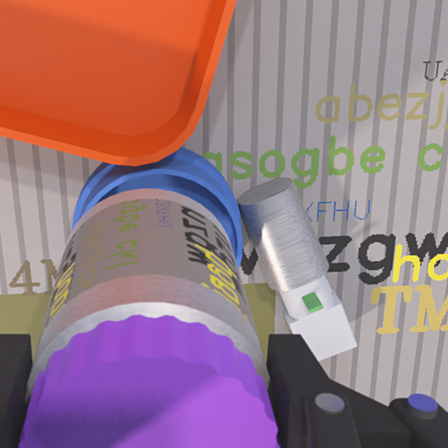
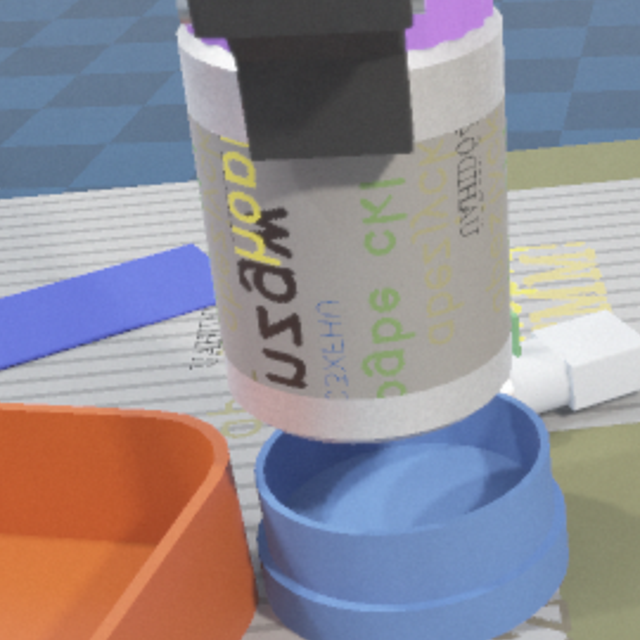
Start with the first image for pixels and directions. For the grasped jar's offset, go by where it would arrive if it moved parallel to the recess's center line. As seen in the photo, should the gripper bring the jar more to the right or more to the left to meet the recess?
It should bring it more to the right.
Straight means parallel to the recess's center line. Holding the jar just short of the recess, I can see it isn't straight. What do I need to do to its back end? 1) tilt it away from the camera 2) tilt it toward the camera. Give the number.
2
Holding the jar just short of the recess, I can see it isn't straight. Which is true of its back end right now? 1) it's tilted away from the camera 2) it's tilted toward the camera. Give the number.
1
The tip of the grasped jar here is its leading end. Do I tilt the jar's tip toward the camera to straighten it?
No.
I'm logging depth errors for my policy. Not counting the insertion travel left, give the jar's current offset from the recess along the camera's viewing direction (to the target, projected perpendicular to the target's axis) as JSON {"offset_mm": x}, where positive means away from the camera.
{"offset_mm": -3.3}
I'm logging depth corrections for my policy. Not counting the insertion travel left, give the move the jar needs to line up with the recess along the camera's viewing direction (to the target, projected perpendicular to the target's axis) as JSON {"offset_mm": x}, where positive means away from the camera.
{"offset_mm": 3.3}
